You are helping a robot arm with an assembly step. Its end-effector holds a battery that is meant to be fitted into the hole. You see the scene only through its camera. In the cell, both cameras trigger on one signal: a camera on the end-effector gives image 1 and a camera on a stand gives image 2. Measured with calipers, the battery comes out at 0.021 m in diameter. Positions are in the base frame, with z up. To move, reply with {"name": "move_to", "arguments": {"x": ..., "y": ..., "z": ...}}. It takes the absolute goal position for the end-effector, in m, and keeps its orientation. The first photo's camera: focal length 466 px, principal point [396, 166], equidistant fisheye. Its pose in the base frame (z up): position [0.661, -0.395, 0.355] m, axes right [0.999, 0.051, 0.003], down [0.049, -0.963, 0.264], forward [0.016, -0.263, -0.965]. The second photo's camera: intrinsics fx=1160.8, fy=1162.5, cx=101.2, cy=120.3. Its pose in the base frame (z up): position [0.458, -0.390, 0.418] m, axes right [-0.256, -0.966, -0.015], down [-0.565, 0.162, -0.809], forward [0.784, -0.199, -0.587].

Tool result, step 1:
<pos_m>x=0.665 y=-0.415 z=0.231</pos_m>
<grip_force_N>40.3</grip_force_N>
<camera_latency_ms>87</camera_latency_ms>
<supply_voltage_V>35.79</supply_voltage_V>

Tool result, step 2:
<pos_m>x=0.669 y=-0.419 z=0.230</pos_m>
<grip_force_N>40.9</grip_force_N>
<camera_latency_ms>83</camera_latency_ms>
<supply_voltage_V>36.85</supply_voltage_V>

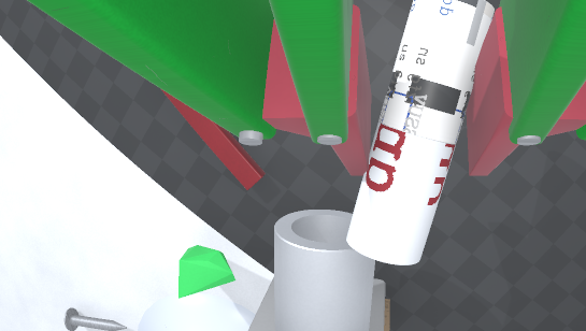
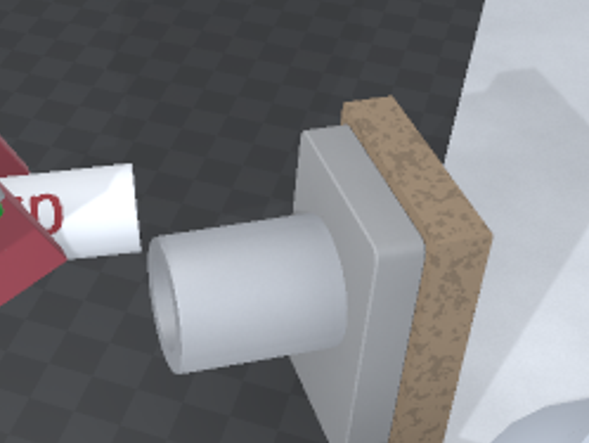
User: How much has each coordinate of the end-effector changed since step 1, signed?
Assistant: x=0.004 y=-0.004 z=-0.001

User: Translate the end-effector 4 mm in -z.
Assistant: {"name": "move_to", "arguments": {"x": 0.669, "y": -0.419, "z": 0.226}}
